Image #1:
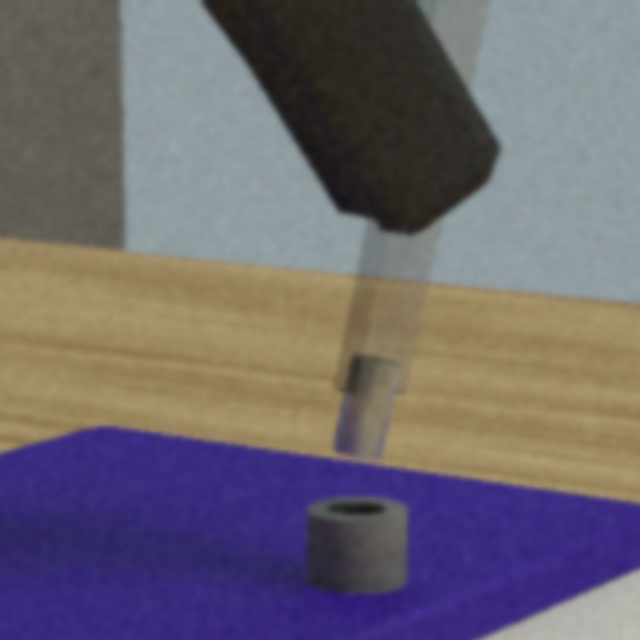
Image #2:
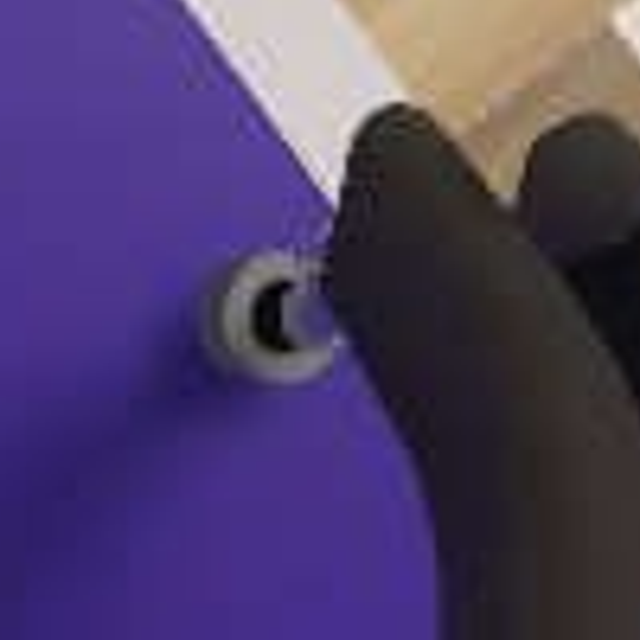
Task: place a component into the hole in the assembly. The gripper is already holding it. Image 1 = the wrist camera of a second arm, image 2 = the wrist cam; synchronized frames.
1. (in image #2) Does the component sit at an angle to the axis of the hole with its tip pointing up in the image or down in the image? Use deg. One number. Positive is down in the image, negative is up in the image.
11.6
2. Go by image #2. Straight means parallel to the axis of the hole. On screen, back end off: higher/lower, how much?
Higher, 11.6°
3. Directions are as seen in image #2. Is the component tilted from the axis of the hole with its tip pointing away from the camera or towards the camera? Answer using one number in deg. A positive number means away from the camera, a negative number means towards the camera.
-1.3
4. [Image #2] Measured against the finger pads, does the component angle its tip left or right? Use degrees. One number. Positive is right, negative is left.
-1.0
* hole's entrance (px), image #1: (357, 508)
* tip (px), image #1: (356, 454)
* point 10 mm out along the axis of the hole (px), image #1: (357, 402)
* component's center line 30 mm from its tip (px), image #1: (424, 129)
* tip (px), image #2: (310, 318)
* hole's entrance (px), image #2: (285, 317)
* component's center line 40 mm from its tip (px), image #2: (605, 136)
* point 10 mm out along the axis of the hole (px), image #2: (335, 315)
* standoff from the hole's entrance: 5.2 mm
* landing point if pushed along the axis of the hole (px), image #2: (285, 318)
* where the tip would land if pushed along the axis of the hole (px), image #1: (355, 508)
